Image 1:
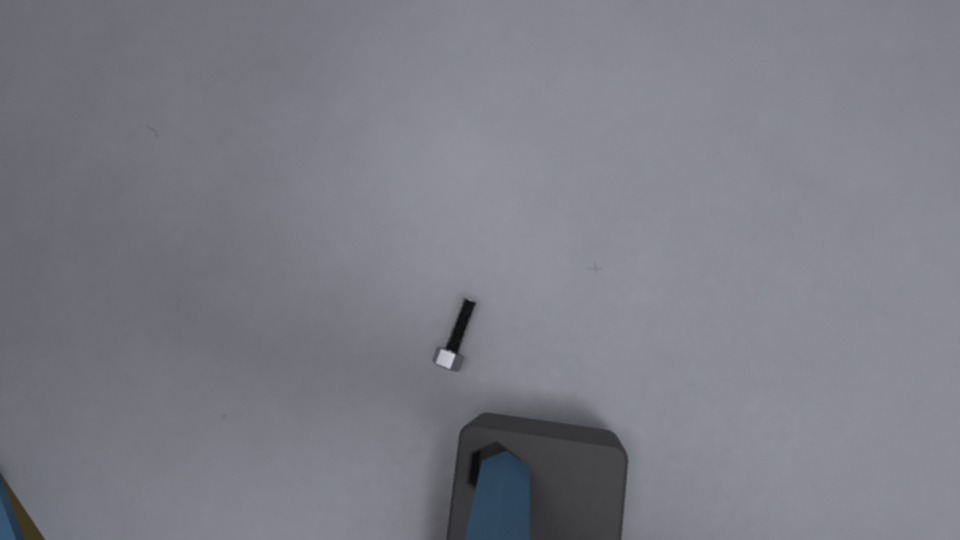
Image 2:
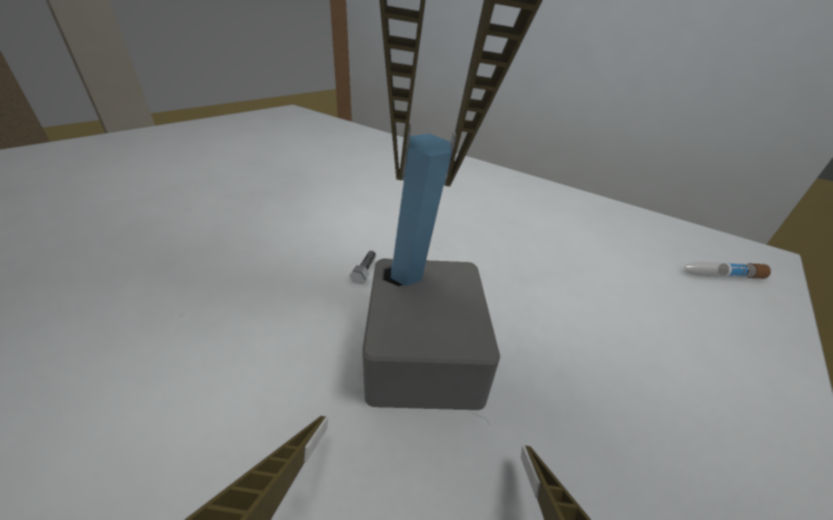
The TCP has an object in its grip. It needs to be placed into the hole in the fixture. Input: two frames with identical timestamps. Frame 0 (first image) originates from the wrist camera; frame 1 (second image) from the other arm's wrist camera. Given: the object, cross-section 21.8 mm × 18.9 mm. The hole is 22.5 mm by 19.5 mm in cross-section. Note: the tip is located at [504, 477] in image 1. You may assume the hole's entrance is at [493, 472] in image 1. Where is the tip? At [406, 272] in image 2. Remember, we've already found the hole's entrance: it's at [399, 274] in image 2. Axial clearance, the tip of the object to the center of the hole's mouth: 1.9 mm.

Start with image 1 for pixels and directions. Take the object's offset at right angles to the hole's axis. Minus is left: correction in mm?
-4.4 mm

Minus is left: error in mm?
4.4 mm

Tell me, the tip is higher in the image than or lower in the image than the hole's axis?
lower

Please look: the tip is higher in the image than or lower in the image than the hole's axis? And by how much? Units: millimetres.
1.5 mm lower

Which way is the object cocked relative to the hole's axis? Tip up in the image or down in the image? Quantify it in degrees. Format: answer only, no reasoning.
10° up

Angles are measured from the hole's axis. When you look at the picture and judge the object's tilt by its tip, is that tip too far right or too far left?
The tip is too far left.
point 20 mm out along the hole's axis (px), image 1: [486, 483]
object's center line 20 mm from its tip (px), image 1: [501, 498]
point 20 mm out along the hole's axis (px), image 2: [400, 247]
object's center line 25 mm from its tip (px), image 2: [411, 243]
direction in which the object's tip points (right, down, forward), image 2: [-0.14, 0.71, 0.69]
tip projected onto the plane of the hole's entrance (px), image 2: [406, 275]
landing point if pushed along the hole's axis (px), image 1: [504, 476]

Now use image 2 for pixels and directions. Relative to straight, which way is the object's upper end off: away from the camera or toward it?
Its upper end is off toward the camera.

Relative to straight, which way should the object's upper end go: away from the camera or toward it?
Its upper end should go away from the camera.
